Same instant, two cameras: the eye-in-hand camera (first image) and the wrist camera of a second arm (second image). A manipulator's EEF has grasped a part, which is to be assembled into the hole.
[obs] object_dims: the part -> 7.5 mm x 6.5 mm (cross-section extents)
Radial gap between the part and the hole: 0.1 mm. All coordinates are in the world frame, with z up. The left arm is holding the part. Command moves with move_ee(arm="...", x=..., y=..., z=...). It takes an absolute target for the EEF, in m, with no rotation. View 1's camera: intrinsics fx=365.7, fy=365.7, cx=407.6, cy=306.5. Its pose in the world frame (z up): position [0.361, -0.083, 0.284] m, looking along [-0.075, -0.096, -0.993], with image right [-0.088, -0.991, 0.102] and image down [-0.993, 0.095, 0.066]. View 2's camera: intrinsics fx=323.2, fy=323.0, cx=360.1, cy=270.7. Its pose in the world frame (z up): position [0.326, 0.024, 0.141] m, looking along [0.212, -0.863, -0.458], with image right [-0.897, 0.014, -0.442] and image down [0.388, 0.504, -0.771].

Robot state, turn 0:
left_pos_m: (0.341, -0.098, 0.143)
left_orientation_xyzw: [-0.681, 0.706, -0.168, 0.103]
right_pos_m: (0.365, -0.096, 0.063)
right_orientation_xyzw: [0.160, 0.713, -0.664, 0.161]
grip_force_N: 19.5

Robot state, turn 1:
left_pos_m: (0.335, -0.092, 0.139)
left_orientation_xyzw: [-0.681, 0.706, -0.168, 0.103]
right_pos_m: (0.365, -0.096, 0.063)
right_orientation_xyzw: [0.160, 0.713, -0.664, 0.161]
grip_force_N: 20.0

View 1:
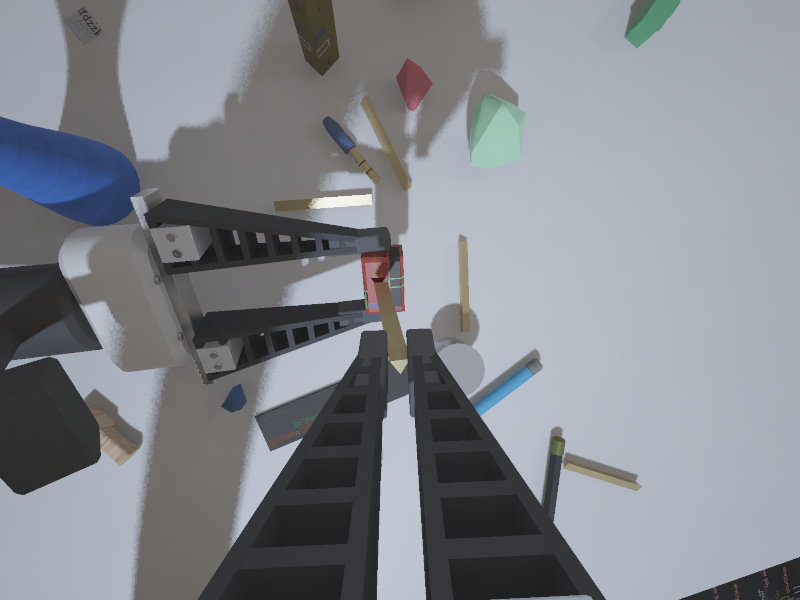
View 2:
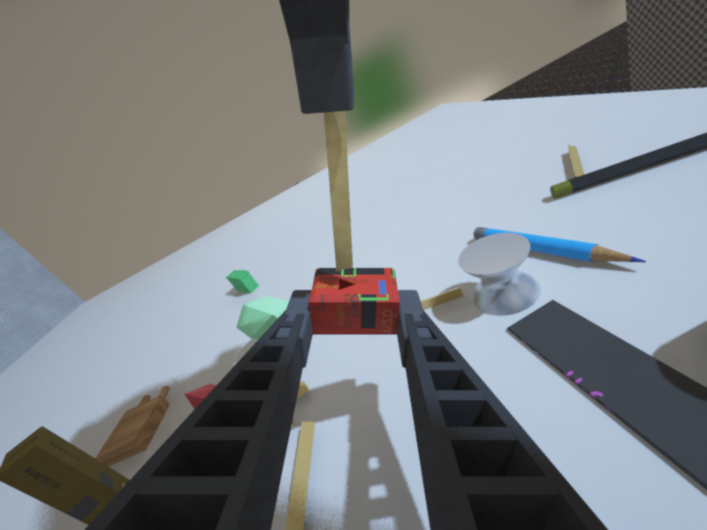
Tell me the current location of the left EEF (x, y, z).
(0.335, -0.092, 0.139)

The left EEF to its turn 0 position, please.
move_ee(arm="left", x=0.341, y=-0.098, z=0.143)

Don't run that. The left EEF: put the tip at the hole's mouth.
move_ee(arm="left", x=0.338, y=-0.091, z=0.132)
